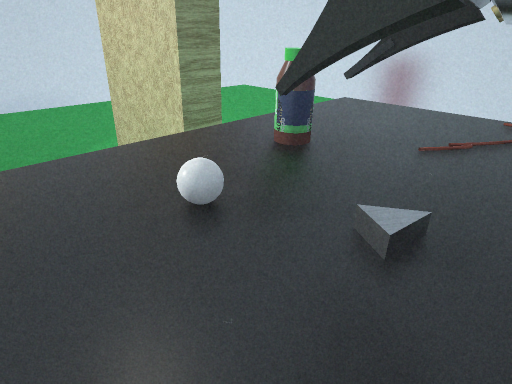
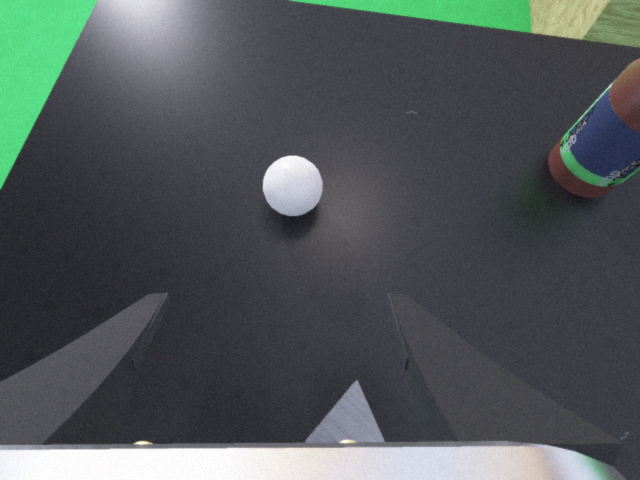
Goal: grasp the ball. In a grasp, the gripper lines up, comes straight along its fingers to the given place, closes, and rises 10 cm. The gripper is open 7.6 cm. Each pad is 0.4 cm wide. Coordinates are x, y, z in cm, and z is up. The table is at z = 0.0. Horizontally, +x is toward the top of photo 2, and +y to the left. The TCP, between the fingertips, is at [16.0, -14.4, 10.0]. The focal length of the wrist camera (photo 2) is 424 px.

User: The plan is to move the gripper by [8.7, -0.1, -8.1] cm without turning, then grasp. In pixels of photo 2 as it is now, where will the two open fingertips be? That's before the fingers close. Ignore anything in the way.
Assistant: [230, 191] and [356, 192]

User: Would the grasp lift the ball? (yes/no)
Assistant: yes
